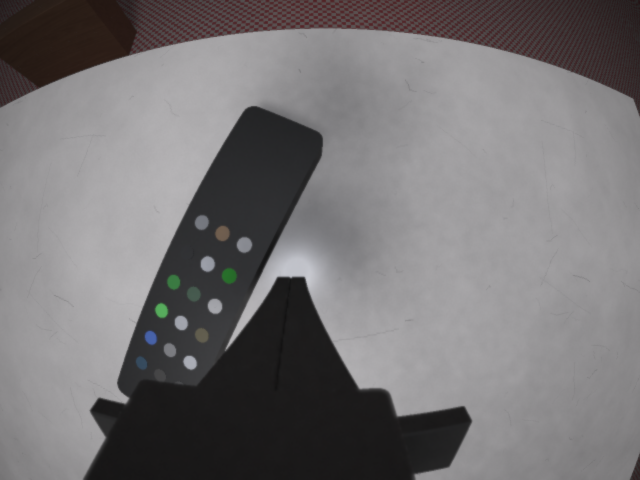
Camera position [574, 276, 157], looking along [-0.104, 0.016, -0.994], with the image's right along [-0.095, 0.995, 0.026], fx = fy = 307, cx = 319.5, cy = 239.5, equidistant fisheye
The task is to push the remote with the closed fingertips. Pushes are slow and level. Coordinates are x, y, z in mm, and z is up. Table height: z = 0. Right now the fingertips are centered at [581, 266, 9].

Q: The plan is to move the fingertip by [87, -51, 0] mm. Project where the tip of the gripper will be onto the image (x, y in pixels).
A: [188, 425]

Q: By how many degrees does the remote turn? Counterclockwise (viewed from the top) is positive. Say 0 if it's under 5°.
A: 0
